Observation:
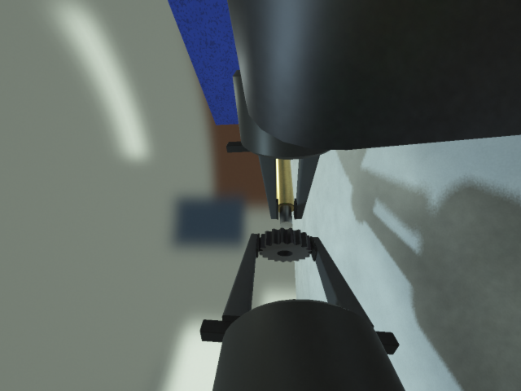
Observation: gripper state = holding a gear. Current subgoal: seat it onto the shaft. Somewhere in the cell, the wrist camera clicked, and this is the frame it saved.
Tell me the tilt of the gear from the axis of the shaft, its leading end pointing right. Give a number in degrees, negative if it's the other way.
0
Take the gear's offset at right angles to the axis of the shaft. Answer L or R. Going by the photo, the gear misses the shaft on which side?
L
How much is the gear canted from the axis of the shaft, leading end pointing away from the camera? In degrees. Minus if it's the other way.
-2
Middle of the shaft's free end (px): x=286, y=225
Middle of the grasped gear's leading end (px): x=284, y=239
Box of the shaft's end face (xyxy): [280, 221, 292, 228]
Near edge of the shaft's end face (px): x=286, y=221
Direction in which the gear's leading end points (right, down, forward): [0.05, -0.78, 0.63]
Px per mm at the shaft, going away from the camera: 0.5
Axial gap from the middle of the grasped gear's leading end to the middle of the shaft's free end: 16 mm
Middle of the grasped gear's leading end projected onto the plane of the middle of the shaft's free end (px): x=283, y=224
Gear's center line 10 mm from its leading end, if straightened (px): x=284, y=250
